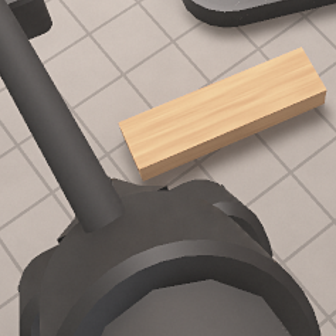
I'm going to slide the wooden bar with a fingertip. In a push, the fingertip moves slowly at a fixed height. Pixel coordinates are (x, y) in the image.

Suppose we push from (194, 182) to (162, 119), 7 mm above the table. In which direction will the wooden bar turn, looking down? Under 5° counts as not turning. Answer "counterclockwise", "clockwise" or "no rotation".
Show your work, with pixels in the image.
In the image, it goes mostly up.
The center of mass is at (223, 112).
The push's line passes left of the center of mass.
Pushing up, left of the center of mass, turns it clockwise.
Answer: clockwise
